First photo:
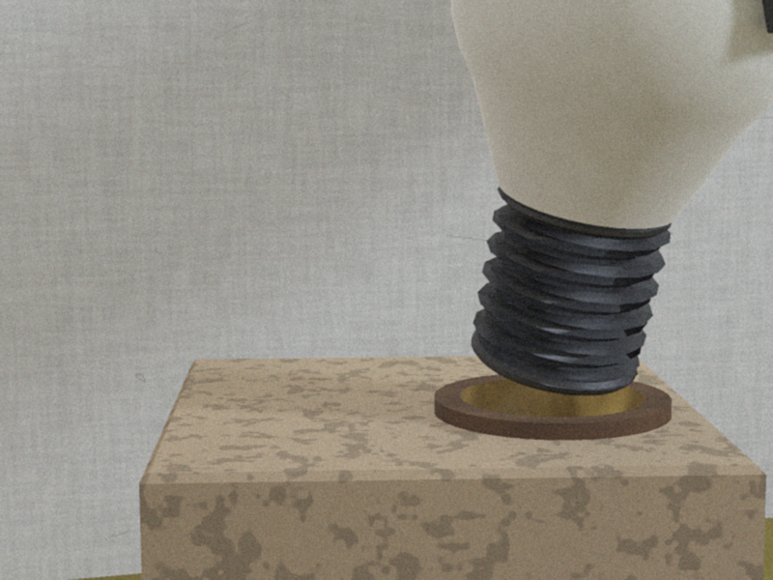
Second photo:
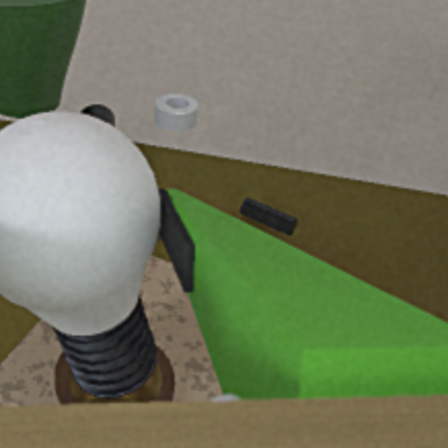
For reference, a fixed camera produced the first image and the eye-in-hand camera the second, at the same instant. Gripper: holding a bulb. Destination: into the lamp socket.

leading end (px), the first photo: (552, 360)
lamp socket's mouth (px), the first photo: (552, 396)
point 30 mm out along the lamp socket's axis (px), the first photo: (554, 196)
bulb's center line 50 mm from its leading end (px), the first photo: (622, 31)
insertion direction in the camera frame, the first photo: [0.00, 0.99, 0.14]
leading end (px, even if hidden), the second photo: (115, 362)
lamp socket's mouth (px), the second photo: (114, 375)
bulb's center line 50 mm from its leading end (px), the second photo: (67, 229)
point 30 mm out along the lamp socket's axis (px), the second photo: (117, 298)
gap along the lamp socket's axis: 5 mm
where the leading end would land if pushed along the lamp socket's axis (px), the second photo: (114, 375)
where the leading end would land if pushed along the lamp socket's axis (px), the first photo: (551, 395)

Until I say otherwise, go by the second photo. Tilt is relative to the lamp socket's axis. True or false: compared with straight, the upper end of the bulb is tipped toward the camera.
True

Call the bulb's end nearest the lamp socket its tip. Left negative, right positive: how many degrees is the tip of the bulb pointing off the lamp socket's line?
16°

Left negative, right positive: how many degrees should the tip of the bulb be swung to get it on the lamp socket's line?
-16°

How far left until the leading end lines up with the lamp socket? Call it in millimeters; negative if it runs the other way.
0

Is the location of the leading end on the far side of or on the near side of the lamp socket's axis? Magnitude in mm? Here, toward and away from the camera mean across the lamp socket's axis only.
0 mm

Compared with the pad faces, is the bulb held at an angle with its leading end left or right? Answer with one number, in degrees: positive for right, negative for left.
16

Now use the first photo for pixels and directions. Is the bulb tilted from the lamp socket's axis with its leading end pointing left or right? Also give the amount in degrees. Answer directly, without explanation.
left, 10 deg

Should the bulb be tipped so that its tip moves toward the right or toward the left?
Its tip should move toward the right.
